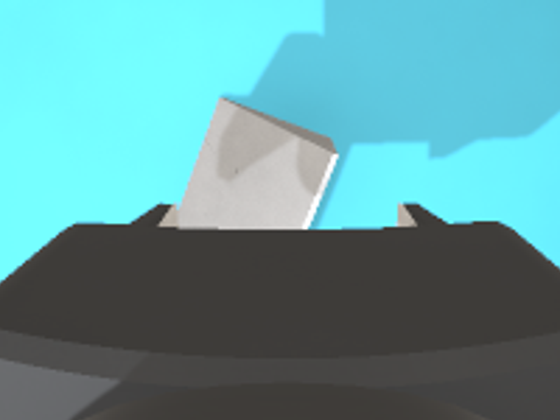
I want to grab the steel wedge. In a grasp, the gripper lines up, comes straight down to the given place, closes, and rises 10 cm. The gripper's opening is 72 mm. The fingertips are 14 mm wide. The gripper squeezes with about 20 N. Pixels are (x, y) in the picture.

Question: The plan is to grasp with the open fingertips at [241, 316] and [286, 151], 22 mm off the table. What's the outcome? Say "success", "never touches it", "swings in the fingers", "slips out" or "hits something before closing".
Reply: hits something before closing
